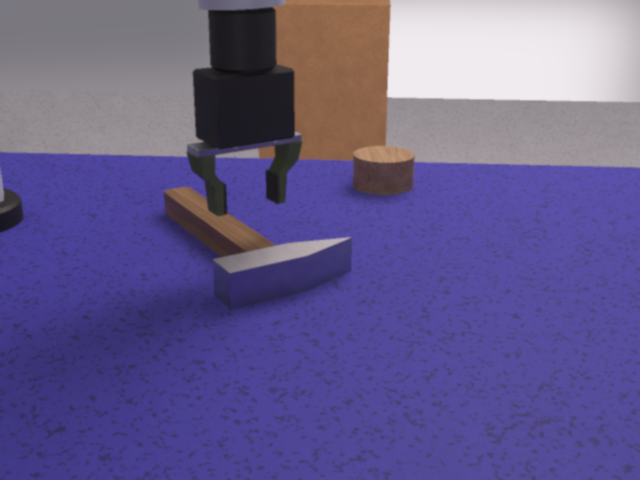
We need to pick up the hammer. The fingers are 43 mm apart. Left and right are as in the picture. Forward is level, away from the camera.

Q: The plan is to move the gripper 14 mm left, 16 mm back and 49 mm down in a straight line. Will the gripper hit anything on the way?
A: Yes
